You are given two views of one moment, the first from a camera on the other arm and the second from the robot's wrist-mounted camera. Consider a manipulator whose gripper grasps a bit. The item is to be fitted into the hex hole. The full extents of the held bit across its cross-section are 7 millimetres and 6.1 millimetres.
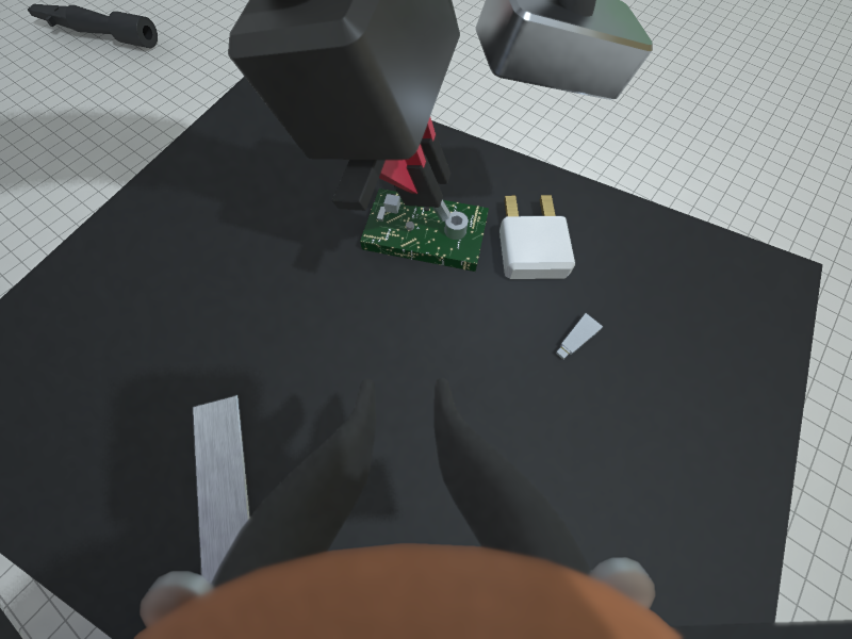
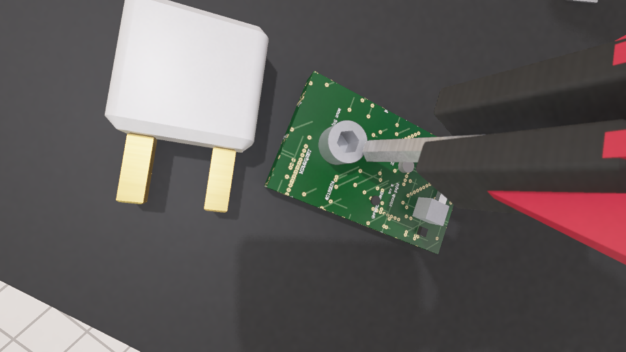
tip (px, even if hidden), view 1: (445, 216)
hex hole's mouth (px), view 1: (456, 220)
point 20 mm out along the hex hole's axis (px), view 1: (459, 195)
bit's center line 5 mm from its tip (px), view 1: (441, 211)
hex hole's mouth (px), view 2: (348, 141)
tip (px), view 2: (368, 150)
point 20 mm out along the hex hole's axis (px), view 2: (383, 130)
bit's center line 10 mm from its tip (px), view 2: (398, 150)
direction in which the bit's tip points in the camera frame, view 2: [-0.65, -0.06, 0.76]
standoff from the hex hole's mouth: 1.3 mm
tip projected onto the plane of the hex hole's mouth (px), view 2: (366, 151)
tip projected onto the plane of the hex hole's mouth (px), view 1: (445, 218)
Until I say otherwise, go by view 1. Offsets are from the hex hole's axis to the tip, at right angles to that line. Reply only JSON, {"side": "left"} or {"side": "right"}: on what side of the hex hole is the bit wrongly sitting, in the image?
{"side": "left"}
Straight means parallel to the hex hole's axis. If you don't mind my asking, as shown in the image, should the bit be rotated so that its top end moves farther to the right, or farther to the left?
Its top end should move 24° farther to the right.
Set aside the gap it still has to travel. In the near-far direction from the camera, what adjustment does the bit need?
Move it nearer the camera.
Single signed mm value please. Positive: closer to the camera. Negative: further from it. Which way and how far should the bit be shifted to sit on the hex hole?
1.0
